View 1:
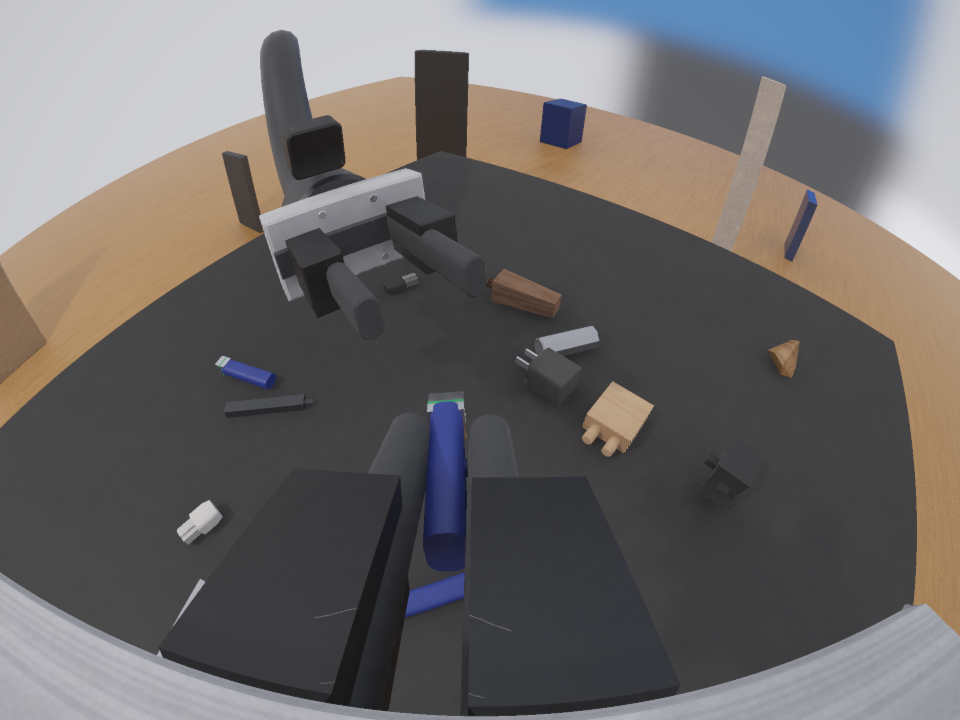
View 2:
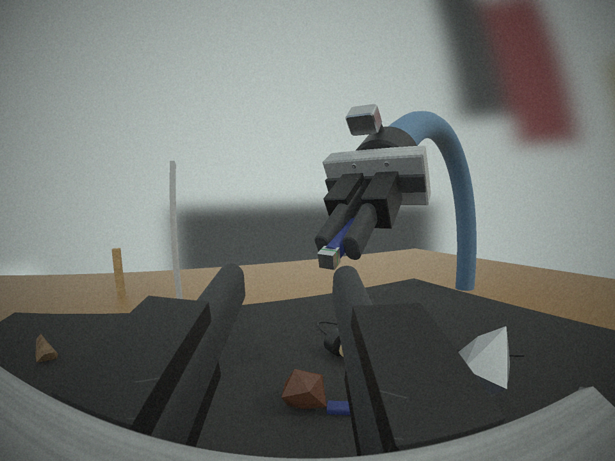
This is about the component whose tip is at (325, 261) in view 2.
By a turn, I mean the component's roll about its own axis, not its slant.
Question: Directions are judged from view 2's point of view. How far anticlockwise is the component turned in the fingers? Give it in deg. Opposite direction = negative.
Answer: -5
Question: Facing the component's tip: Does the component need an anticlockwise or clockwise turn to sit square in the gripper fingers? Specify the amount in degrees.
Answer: 5° anticlockwise
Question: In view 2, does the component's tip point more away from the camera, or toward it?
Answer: toward
